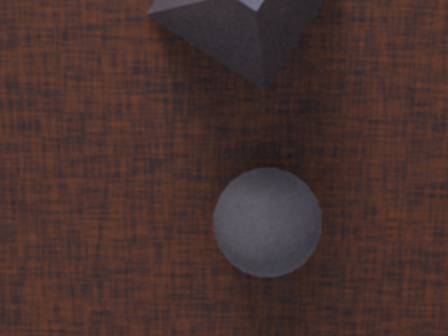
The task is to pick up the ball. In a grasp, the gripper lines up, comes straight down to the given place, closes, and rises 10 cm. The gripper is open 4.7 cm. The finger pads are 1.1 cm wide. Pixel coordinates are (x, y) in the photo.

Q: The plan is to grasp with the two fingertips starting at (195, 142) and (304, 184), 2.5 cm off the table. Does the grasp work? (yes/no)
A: no
